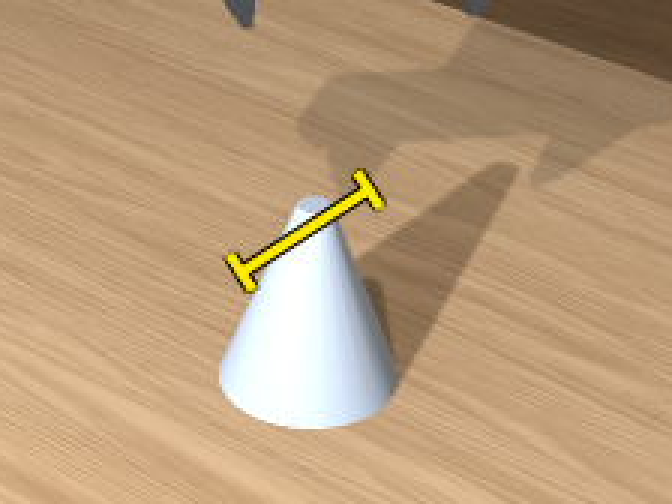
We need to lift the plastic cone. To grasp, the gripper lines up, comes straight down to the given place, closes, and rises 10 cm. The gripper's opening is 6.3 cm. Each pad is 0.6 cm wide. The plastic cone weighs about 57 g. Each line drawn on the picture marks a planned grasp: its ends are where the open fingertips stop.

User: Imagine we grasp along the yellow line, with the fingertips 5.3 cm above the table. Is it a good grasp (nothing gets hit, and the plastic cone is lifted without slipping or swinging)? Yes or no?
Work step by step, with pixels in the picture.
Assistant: Open fingertips: [241, 272] and [368, 189]
Way in: clear.
The fingers overlap it by 0.8 cm from their tips.
Width at the pads: 1.6 cm
Once gripped, the pads press on it about 20° from head-on.
Weight: about 57 g
Center of mass: [310, 325], 0.1 cm horizontally from the middle of where it's gripped
The pads can hold that.
Answer: Yes
